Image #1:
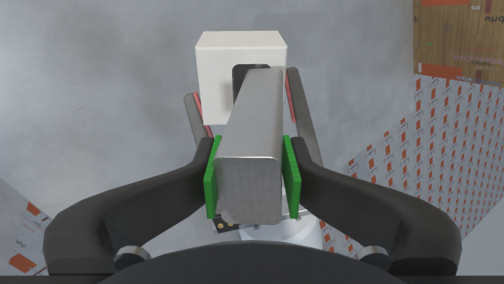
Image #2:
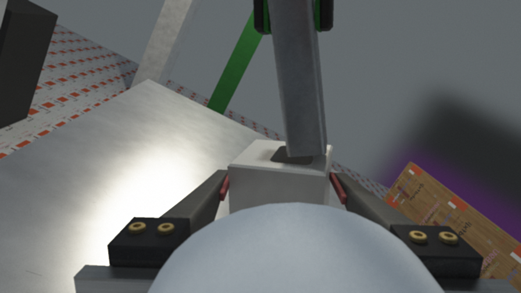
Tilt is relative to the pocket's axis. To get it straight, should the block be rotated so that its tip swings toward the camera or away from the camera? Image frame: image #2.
Away from the camera

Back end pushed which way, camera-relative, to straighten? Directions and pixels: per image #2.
Toward the camera.

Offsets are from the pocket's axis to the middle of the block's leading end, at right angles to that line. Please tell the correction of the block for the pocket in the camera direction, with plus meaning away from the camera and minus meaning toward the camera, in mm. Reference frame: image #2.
+1 mm

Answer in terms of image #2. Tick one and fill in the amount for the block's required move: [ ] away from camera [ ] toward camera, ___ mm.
Away from camera, 1 mm

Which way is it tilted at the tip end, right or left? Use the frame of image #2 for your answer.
right

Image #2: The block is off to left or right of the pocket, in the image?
Right

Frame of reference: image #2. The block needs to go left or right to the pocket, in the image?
Left
